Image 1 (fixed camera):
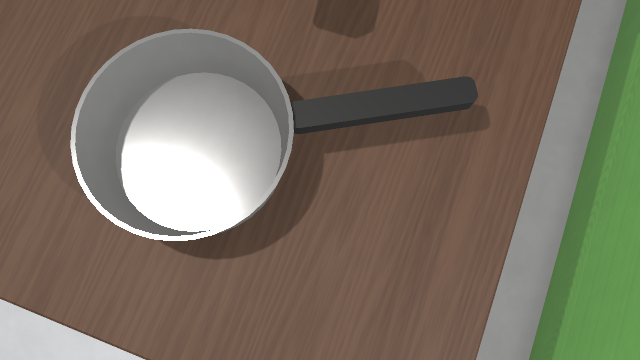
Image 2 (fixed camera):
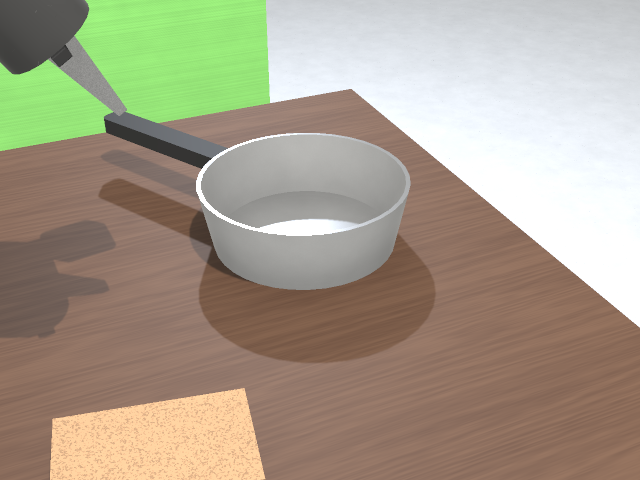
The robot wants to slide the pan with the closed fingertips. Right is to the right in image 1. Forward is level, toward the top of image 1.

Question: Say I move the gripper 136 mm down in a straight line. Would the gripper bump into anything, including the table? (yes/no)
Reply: no
